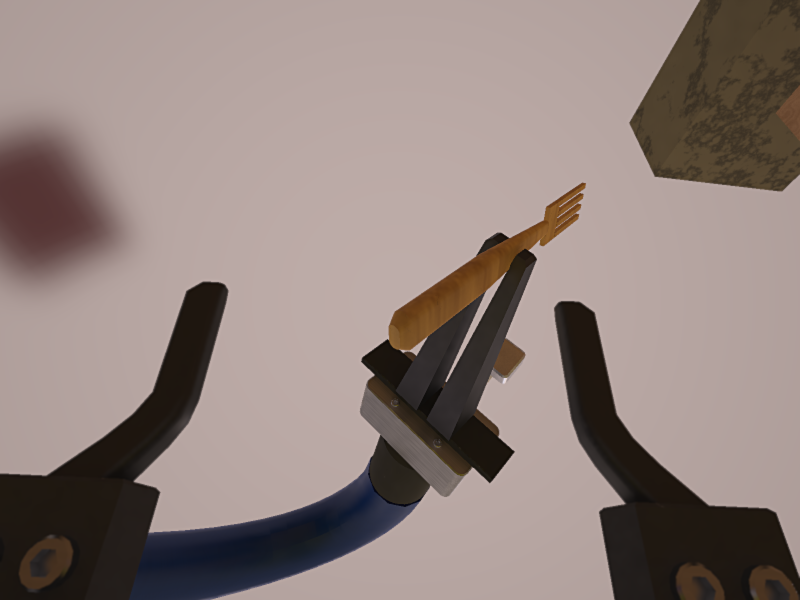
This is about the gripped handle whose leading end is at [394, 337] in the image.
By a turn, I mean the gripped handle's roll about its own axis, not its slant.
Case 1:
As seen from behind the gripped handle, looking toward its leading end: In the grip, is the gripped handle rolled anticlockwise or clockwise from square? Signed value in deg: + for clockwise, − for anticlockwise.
17
